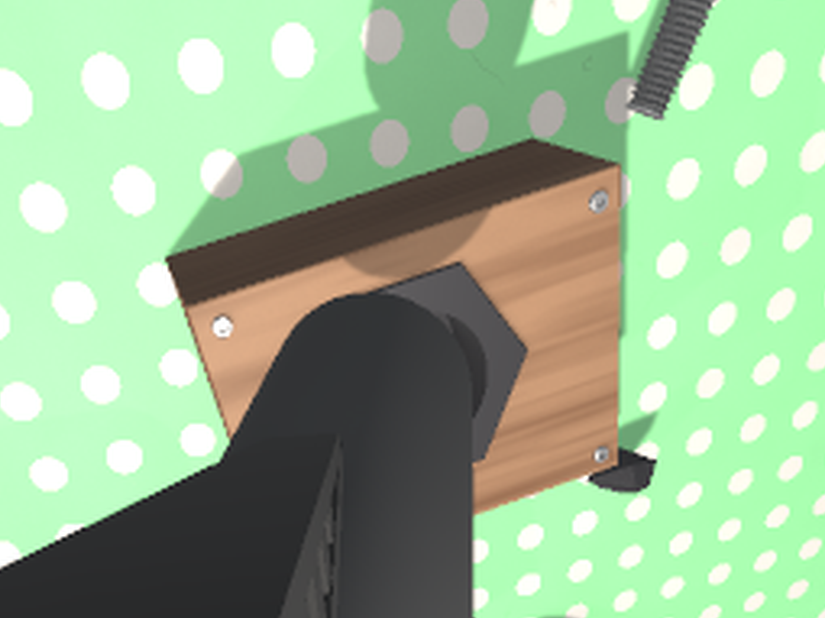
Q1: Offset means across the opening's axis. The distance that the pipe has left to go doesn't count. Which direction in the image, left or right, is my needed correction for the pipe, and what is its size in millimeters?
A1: Right, 25 mm

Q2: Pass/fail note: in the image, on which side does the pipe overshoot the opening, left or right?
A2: Left

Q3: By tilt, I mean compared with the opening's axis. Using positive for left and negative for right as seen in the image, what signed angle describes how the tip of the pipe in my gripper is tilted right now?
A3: -23°

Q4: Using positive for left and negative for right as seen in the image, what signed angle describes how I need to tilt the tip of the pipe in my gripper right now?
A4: 23°

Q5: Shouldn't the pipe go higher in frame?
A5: No

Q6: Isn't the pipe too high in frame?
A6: Yes

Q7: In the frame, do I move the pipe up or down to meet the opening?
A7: down
